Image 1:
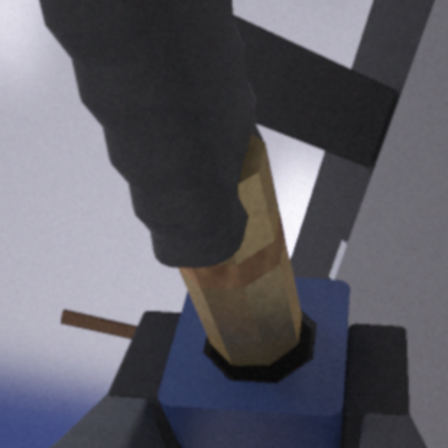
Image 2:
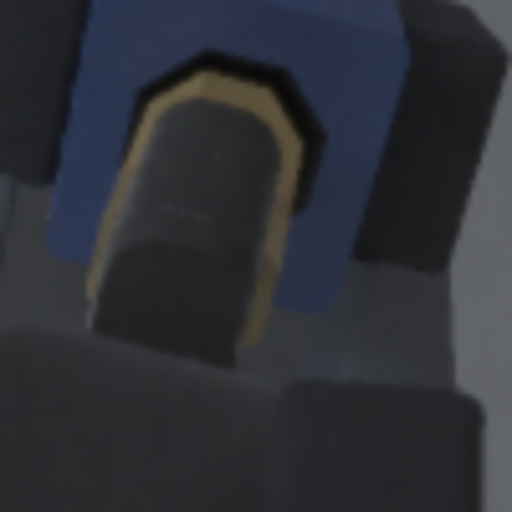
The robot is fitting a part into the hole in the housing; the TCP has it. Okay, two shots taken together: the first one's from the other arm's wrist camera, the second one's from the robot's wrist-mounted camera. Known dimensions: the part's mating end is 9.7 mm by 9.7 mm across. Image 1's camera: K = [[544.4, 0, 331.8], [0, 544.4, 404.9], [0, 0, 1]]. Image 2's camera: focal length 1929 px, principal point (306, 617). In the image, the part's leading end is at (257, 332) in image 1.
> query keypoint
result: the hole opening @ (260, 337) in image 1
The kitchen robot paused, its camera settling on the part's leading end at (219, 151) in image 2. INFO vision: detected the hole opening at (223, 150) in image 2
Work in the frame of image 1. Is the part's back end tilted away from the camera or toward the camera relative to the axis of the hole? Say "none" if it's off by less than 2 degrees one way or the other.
away
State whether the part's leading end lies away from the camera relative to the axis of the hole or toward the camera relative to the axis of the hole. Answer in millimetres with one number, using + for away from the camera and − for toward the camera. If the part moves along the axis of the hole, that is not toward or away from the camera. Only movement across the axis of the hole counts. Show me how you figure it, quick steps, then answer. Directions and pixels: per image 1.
Image 1: tip at (257, 332), hole at (260, 337)
Image 2: tip at (219, 151), hole at (223, 150)
Let g be the gap along the axis, d the offset away from image 1's camera, and s the offset to the right in image 1
s ≈ -0.3 mm
In image 1 it looks 0.6 mm out along the axis: 0.64 g + 0.77 d = 0.6
In image 2 it looks 0.1 mm out along the axis: 0.37 g - 0.93 d + 0.02 s = 0.1
Solving: g = 0.7 mm, d = 0.2 mm
So: 0.2
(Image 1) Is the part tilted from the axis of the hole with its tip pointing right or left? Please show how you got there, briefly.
Tip at (257, 332)
30 mm back along its center line: (161, 31)
If it were straight, that would be at (212, 35)
The difference has a component of 50.1 px left
At about 15.5 px/mm, that's 50.1 / 15.5 = 3.2 mm
Its back end leans asin(3.2 / 30) = 6° that way, so its tip points right
So: right
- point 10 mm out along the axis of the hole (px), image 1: (251, 272)
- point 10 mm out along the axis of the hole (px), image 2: (225, 216)
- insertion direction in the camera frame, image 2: [-0.05, -0.58, 0.81]
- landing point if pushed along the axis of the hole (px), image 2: (219, 147)
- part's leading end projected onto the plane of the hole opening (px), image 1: (258, 336)
